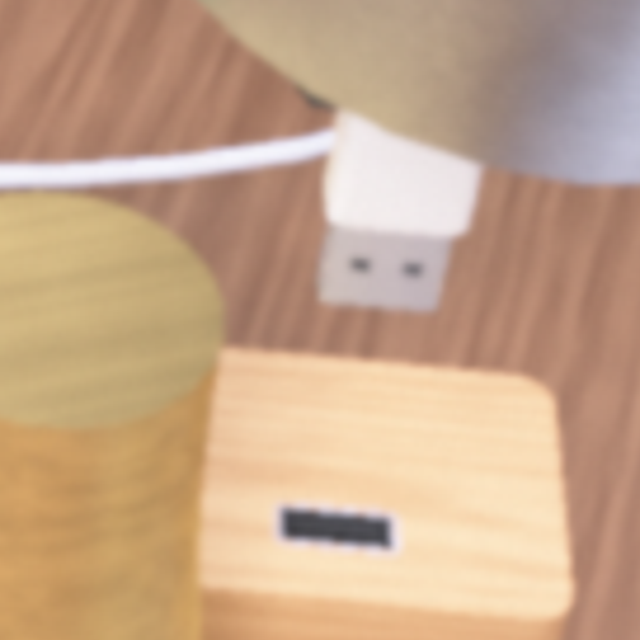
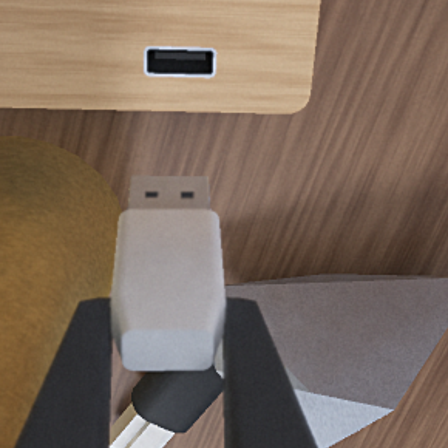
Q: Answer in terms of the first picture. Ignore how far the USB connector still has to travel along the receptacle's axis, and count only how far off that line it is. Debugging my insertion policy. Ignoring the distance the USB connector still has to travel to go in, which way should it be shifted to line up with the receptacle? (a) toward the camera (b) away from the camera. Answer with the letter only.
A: b
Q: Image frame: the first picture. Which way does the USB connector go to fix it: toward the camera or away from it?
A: Away from the camera, 3.9 mm.
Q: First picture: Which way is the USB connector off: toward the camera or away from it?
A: Toward the camera, 3.9 mm.
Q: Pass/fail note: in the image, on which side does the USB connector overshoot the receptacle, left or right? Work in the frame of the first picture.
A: Left
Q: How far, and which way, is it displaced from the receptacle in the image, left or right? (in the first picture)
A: 1.1 mm left
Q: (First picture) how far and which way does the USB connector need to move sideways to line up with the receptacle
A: 1.1 mm right
